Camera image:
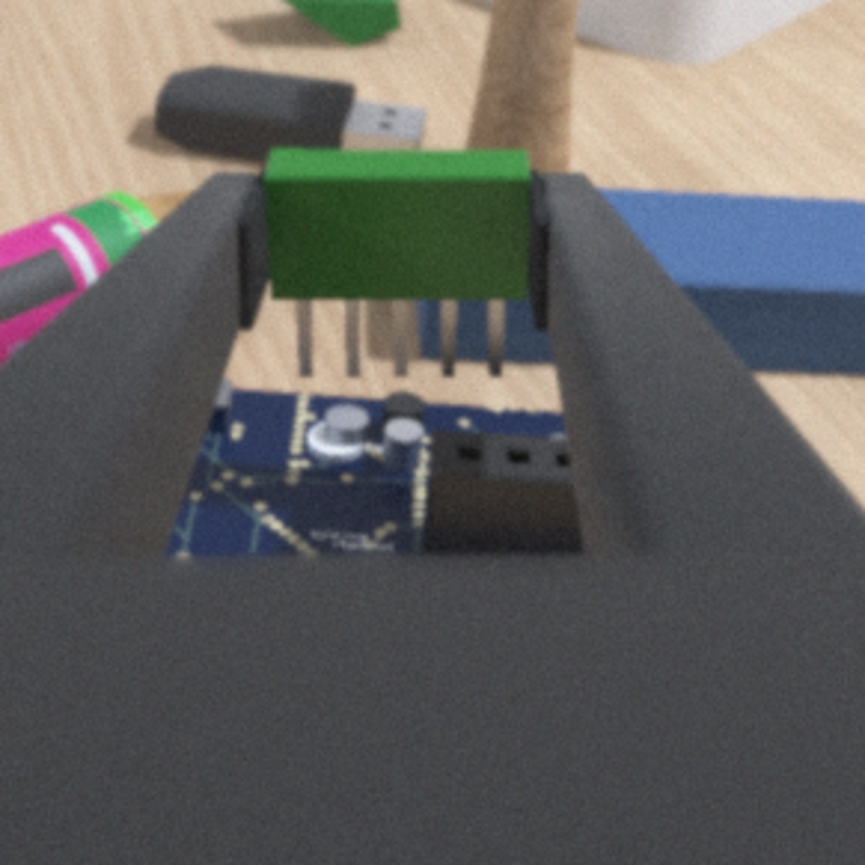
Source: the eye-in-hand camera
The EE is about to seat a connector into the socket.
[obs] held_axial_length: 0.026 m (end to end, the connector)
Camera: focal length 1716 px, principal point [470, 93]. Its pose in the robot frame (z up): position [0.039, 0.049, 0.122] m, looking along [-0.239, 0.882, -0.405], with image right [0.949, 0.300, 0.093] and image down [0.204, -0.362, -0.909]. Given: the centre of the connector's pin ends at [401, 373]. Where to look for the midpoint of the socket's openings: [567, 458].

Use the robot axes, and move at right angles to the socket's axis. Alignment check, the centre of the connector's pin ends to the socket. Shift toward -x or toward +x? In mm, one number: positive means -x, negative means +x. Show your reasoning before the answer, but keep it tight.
Move to the right ≈ 18.4 mm, along [0.97, 0.23, 0.00]
Move further from the camera ≈ -8.8 mm, along [-0.23, 0.97, 0.00]
x: 18.4 × 0.97 + -8.8 × -0.23 = 19.9 mm
=> -19.9
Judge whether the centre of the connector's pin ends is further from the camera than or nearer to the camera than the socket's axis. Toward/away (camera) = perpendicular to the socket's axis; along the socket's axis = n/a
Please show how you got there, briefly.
Lower end at [401, 373], socket at [567, 458]
Gap along the axis ≈ 2.0 mm
Pushed straight in, it lands at [399, 389]
Its miss has a component of 48.5 px further from the camera
Scale that way ≈ 5.48 px/mm
Offset = 48.5 / 5.48 = 8.9 mm
=> further
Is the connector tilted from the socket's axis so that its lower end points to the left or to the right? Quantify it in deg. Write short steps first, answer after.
Lower end at [401, 373]
20 mm back along its center line: [398, 212]
If it were straight, that would be at [415, 210]
The difference has a component of 16.1 px to the left
At about 9.72 px/mm, that's 16.1 / 9.72 = 1.7 mm
Its back end leans asin(1.7 / 20) = 5° that way, so its lower end points to the right
=> 5 degrees right
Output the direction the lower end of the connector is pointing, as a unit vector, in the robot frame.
[0.07, 0.06, -1.00]
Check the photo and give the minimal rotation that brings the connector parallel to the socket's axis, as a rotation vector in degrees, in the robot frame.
[-4, 4, 0]
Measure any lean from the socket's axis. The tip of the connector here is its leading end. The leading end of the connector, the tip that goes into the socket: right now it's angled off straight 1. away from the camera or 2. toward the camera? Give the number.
1
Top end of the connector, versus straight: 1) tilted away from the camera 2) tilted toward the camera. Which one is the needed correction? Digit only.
1
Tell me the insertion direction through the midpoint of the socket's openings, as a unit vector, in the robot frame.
[0.00, 0.00, -1.00]
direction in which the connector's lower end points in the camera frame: [-0.01, 0.90, 0.44]
